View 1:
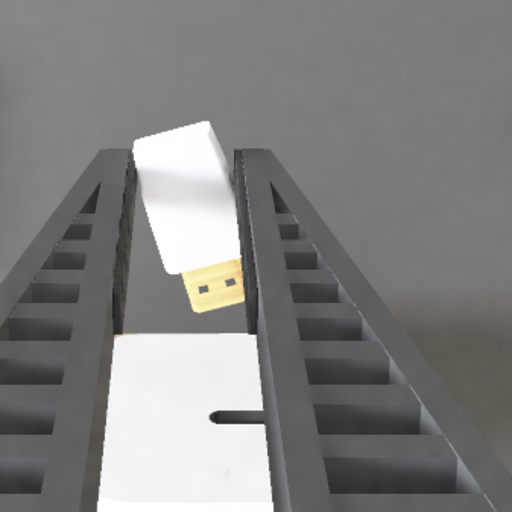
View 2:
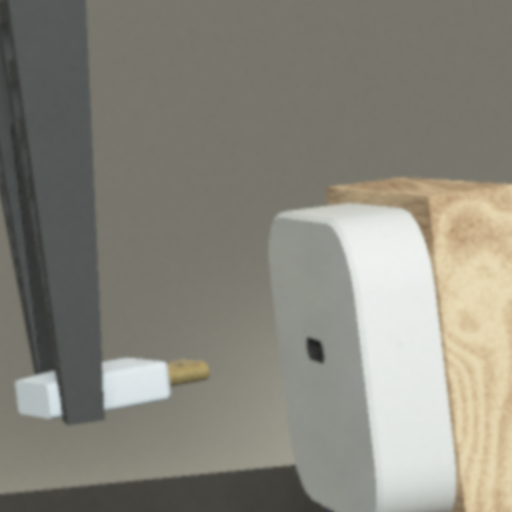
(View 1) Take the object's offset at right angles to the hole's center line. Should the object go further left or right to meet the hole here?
right
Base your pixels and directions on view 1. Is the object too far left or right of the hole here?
left
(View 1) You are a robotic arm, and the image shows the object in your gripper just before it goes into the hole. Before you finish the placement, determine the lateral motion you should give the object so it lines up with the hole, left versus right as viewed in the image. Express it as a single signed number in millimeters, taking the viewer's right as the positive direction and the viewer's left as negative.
+3 mm
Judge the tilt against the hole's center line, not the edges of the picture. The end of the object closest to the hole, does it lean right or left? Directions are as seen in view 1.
It leans right.
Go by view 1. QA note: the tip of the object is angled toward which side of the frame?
Right
